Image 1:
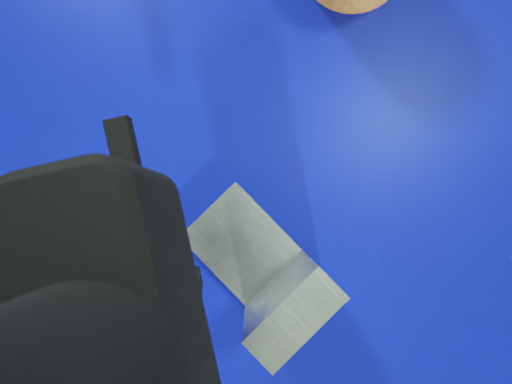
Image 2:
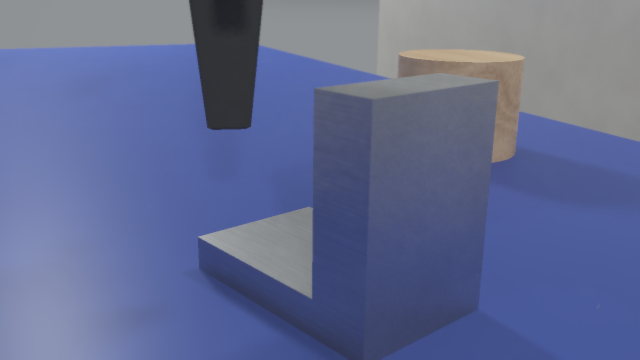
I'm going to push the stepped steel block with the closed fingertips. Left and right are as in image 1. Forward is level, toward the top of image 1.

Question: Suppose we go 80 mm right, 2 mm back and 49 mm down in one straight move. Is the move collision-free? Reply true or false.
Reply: false
